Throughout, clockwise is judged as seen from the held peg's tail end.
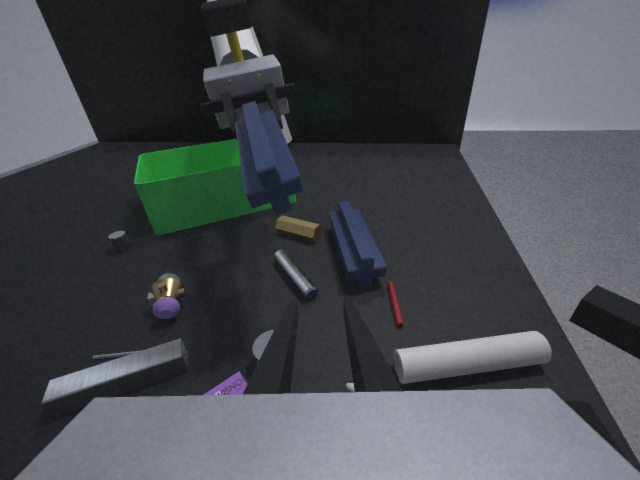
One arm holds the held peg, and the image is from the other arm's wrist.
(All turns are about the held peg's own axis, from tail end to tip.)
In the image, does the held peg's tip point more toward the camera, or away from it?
toward
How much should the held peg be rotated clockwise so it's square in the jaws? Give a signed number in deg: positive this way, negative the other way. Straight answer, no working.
-6
